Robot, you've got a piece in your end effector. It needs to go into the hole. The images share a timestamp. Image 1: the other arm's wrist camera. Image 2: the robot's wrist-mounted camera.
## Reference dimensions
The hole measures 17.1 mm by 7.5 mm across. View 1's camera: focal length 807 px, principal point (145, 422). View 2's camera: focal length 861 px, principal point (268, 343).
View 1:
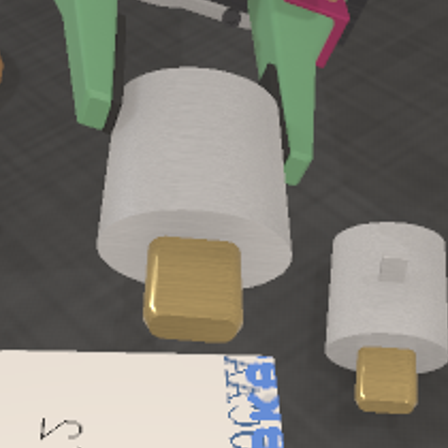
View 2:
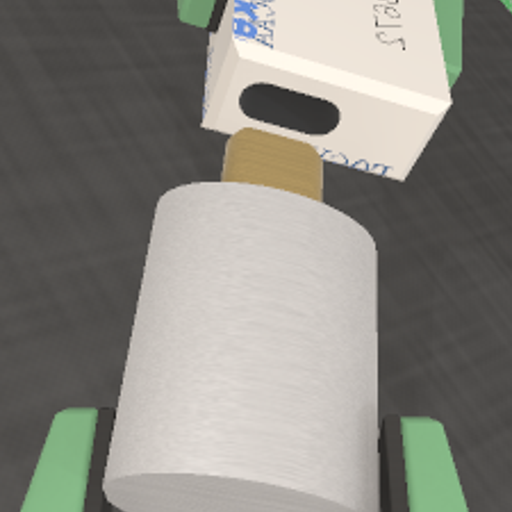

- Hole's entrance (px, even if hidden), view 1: (176, 385)
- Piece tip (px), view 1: (192, 329)
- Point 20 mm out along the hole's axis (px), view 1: (174, 286)
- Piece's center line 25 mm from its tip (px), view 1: (194, 224)
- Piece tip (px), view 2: (275, 147)
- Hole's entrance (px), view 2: (289, 109)
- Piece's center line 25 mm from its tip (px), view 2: (264, 271)
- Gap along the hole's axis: 10.6 mm
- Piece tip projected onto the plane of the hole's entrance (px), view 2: (276, 103)
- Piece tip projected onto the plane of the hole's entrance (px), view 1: (194, 383)
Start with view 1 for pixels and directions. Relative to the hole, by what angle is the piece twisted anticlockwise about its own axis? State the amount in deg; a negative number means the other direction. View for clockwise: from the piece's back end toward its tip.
2
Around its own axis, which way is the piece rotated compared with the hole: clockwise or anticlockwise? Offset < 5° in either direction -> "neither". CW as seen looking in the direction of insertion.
neither
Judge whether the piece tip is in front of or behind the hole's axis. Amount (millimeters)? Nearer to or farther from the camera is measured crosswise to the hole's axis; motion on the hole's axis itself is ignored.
0.2 mm in front
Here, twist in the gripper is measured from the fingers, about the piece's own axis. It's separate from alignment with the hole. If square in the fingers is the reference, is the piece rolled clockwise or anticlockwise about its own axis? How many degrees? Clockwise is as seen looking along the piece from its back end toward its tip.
15° clockwise
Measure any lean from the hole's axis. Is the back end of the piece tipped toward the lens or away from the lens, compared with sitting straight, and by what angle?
Away from the lens, 2°
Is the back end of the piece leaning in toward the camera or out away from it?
away
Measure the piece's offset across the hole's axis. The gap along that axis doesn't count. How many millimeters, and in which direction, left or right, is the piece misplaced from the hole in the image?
2.6 mm, right
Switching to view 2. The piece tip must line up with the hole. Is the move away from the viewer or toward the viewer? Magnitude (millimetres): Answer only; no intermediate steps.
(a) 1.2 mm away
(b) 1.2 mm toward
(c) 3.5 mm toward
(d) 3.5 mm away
a
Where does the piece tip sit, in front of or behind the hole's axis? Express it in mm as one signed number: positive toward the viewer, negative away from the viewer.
1.2
